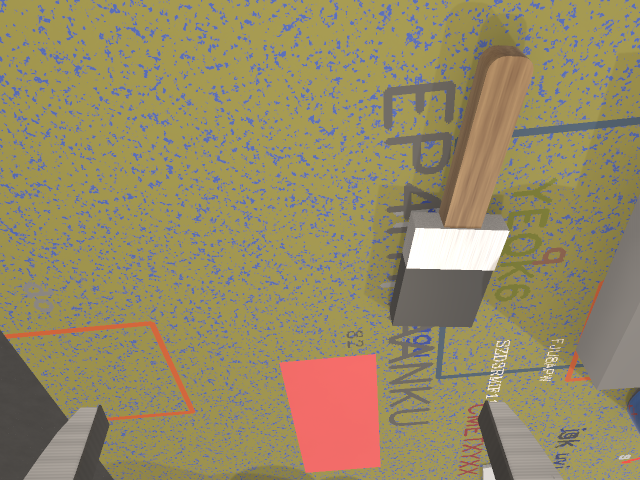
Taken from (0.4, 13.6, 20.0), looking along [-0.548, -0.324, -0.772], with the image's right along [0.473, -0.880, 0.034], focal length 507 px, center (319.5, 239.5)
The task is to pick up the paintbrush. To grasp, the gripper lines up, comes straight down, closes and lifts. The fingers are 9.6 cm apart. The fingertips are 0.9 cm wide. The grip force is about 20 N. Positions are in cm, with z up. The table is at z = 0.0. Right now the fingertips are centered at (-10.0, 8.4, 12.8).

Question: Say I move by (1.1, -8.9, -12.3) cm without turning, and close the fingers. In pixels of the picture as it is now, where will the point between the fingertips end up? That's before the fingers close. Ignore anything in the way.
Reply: (471, 217)

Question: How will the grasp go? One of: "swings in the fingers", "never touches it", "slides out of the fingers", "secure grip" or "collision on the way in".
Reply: secure grip
